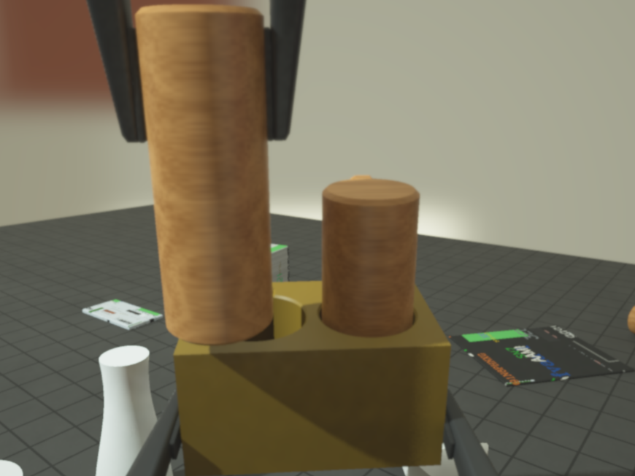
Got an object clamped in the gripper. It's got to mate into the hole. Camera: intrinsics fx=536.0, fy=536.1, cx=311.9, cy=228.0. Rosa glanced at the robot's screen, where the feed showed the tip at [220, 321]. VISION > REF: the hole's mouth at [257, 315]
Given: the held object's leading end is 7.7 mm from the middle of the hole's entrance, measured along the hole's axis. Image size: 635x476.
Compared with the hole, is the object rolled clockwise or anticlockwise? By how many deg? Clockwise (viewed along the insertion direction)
0°
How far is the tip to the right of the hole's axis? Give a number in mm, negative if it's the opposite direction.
-9.3
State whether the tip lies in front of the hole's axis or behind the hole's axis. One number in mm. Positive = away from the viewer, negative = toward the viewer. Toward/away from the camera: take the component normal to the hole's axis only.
-16.3
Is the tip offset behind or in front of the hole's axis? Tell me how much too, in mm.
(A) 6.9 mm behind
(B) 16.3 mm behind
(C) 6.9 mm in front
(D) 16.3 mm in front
D
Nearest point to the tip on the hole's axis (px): [256, 289]
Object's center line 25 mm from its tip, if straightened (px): [214, 219]
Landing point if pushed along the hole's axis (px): [222, 349]
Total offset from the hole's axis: 18.8 mm
